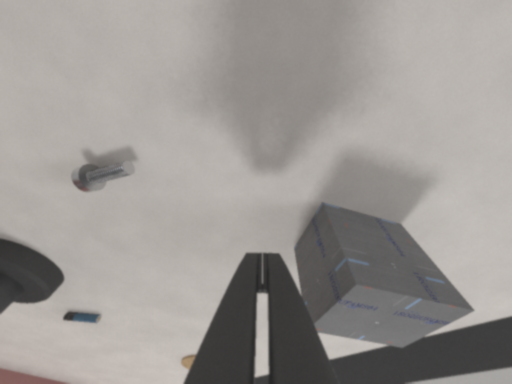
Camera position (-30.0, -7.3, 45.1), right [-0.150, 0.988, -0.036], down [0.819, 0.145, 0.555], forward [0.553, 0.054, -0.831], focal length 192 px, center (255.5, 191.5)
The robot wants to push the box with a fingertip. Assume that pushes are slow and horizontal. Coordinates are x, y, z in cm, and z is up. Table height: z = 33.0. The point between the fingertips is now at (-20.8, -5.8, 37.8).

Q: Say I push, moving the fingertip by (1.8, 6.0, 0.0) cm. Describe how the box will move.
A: It slides along with almost no turn.
